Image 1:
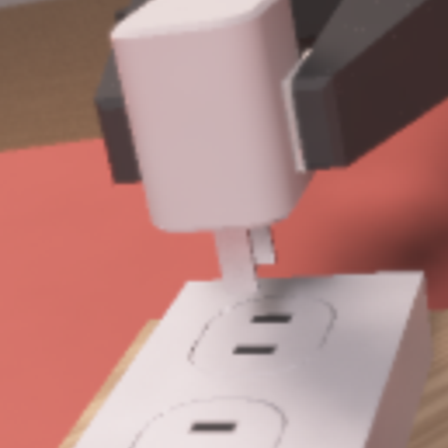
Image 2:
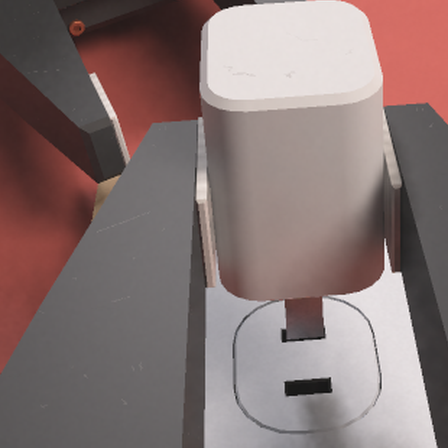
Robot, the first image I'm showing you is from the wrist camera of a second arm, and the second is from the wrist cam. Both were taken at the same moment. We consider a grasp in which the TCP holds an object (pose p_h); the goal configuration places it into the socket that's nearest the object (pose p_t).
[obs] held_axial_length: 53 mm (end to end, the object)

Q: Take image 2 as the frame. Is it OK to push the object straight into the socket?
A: Yes. It's lined up and straight, so guide it straight in.
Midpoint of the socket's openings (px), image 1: [263, 334]
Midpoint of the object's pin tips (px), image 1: [252, 278]
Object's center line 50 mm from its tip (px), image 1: [203, 22]
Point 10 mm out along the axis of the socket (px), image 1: [254, 287]
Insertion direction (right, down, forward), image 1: [0.17, 0.86, 0.47]
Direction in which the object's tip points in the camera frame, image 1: [0.17, 0.86, 0.47]
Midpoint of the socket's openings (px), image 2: [305, 359]
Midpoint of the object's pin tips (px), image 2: [302, 309]
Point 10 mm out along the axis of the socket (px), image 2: [303, 318]
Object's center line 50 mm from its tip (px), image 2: [288, 65]
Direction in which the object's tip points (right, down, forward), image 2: [0.04, 0.88, 0.47]
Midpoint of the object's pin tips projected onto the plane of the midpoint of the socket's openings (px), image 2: [305, 359]
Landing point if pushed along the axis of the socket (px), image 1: [262, 334]

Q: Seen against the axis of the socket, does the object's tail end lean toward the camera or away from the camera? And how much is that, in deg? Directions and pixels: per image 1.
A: 0 degrees
